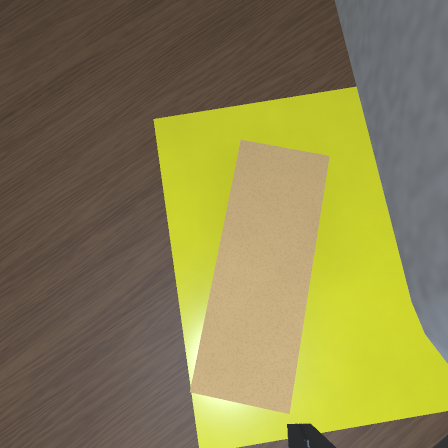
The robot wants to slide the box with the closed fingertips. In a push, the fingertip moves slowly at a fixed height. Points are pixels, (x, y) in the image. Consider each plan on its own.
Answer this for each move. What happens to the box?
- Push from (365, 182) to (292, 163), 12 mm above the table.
It slides, and turns counterclockwise by about 15° (seen from above).
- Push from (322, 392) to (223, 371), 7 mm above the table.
It slides, and turns clockwise by about 25° (seen from above).
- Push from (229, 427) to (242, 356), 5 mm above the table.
It slides along with almost no turn.
